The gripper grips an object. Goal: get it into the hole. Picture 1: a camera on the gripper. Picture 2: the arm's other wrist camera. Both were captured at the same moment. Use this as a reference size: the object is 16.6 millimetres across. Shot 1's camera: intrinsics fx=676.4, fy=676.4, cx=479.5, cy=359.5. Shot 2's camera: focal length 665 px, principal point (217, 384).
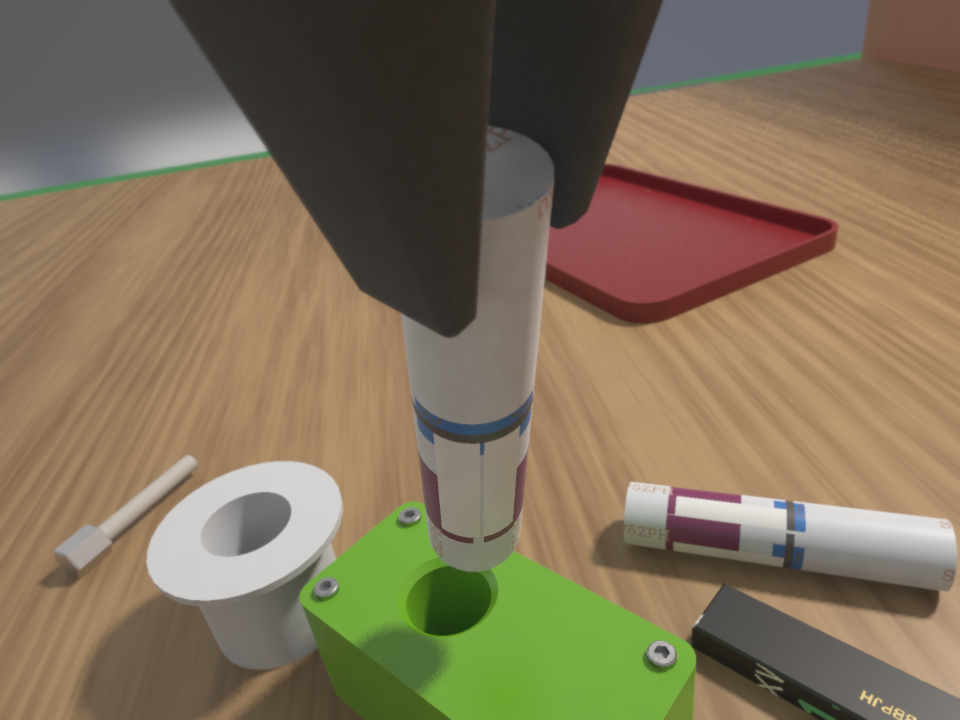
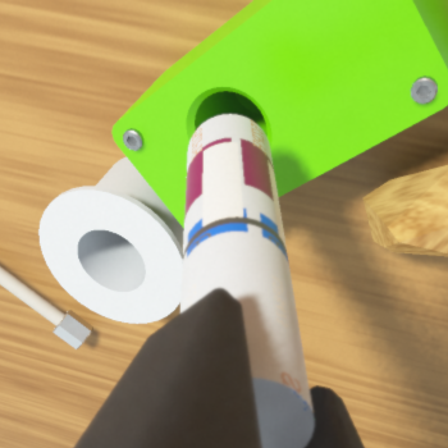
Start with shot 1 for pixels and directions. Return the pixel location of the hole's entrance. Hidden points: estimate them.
(447, 593)
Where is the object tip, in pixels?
(474, 527)
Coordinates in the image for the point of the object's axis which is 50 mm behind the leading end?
(471, 338)
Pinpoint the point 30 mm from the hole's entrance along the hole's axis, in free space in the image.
(422, 483)
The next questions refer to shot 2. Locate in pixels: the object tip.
(229, 155)
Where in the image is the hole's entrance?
(228, 132)
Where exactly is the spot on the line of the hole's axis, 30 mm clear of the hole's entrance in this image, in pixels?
(183, 198)
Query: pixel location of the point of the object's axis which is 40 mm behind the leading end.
(235, 267)
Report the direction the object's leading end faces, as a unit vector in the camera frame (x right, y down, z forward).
[-0.01, -0.69, 0.73]
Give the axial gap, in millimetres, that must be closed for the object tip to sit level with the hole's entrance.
23.8 mm
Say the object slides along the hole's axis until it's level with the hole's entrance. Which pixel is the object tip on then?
(261, 105)
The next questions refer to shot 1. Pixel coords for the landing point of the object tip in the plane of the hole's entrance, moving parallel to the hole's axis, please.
(490, 615)
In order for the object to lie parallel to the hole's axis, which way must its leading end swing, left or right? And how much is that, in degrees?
right, 3.7°
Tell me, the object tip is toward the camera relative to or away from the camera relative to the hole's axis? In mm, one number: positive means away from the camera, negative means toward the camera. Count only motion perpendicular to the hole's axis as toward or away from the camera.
-7.7
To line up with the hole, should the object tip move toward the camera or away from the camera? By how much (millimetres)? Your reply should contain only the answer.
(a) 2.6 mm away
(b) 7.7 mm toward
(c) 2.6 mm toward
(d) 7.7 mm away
d
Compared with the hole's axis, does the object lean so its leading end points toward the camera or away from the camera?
away
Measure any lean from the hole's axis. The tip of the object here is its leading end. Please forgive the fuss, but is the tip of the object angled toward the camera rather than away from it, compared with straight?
No
